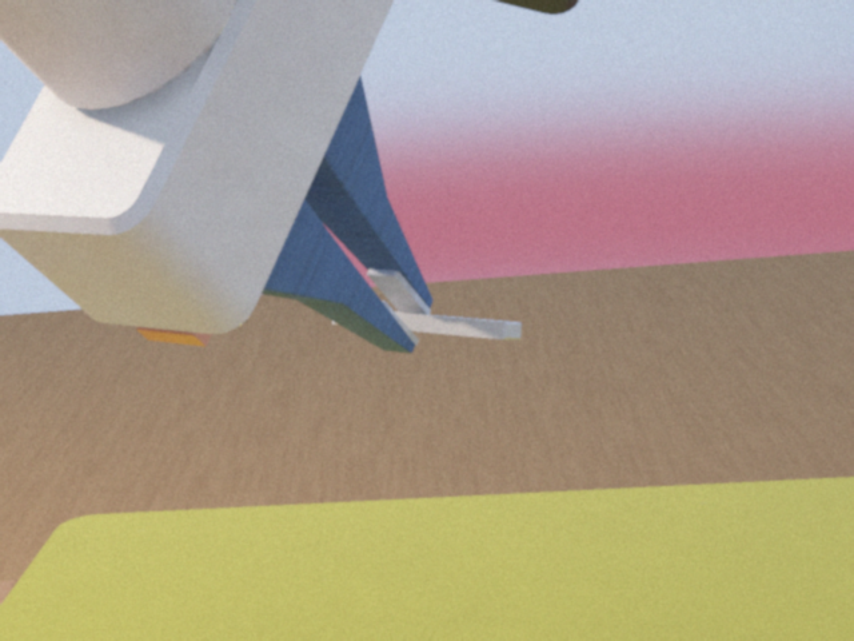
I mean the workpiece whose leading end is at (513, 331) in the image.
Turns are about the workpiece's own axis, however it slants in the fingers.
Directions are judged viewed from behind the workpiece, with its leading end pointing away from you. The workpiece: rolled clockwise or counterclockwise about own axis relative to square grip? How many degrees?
31° clockwise

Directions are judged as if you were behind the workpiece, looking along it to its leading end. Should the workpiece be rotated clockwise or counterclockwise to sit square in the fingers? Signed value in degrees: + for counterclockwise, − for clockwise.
31

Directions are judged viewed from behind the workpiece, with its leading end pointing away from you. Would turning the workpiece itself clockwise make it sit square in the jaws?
no

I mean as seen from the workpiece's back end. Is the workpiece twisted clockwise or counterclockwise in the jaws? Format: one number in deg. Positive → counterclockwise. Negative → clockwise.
-31
